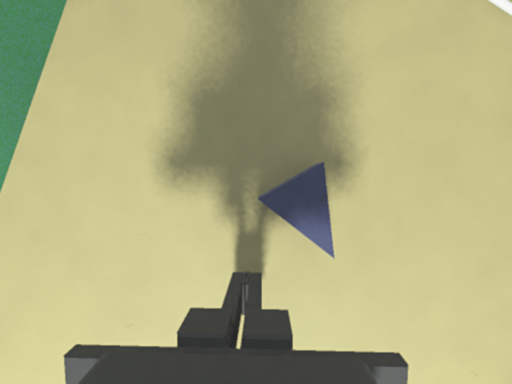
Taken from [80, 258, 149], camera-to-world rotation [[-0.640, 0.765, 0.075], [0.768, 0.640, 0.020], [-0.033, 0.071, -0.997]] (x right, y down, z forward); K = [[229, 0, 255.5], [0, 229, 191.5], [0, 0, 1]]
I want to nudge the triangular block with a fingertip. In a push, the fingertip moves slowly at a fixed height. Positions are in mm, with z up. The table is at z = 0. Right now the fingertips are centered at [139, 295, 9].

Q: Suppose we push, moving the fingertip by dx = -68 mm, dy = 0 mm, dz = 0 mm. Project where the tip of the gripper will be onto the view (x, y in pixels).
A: [318, 203]

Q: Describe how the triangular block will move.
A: It slides, and turns counterclockwise by about 40° (seen from above).
